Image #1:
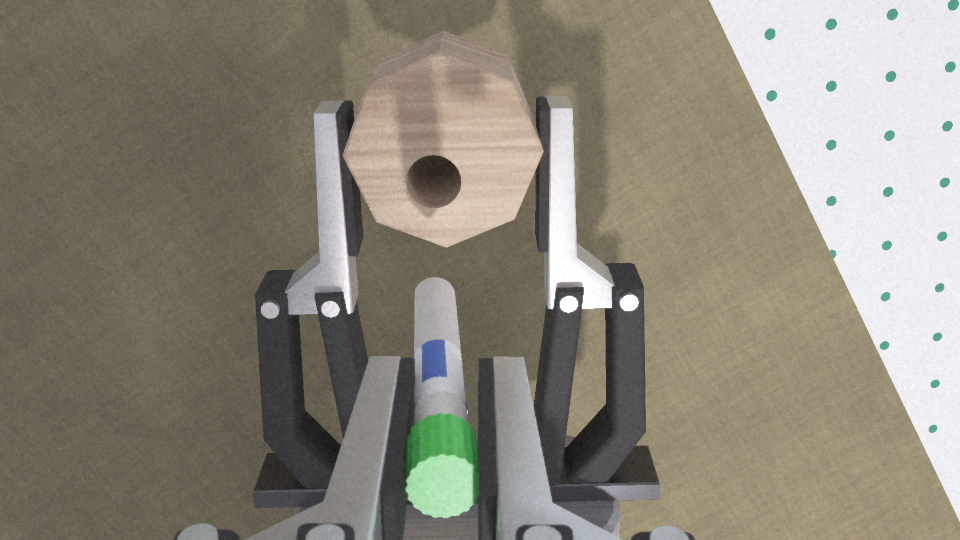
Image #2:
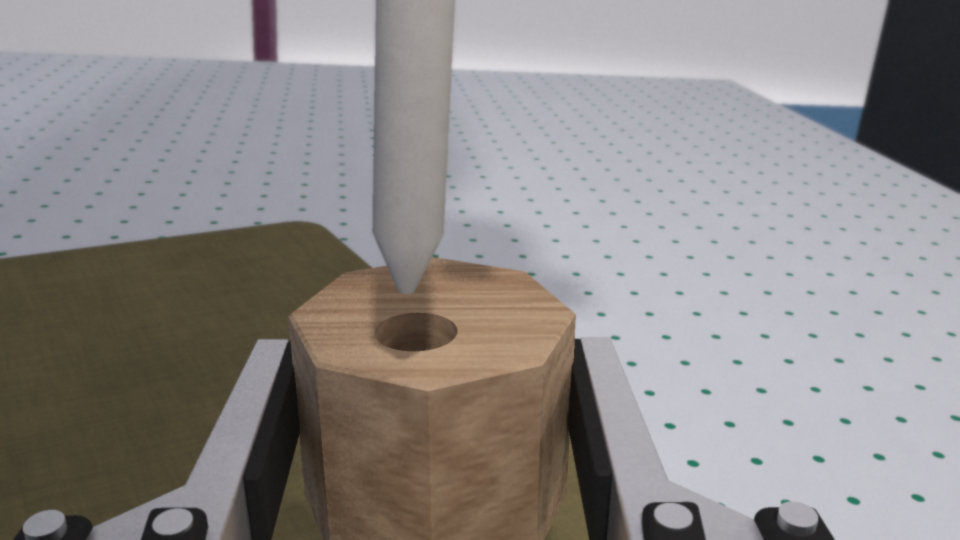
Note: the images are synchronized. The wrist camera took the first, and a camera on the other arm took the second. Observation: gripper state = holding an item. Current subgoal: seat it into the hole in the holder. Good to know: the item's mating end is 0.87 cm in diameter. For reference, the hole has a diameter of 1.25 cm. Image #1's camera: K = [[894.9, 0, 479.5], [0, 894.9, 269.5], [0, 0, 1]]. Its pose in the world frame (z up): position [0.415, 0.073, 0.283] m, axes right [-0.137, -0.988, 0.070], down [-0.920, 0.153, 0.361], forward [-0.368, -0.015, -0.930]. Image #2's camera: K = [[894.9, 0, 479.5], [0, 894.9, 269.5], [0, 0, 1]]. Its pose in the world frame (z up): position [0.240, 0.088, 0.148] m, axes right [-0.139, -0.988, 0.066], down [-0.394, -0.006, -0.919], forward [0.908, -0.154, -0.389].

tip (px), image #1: (433, 281)
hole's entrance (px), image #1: (433, 181)
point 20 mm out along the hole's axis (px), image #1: (429, 209)
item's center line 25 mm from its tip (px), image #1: (436, 332)
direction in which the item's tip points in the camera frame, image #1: [-0.07, -0.38, 0.92]
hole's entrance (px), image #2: (416, 331)
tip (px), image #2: (406, 290)
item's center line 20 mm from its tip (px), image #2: (411, 134)
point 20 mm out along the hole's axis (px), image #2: (412, 205)
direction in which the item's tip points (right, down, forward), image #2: [-0.06, 0.91, 0.41]
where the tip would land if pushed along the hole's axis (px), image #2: (409, 395)
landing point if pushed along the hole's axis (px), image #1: (436, 256)
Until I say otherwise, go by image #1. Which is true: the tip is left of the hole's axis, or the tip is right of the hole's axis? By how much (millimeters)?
3 mm right
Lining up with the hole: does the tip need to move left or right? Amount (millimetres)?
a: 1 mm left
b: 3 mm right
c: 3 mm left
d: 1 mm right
c
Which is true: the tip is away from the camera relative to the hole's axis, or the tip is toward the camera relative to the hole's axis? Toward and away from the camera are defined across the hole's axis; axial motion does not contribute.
away
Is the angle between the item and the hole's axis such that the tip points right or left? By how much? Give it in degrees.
3° left
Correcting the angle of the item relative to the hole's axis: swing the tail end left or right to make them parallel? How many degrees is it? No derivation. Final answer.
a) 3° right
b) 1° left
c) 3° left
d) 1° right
c
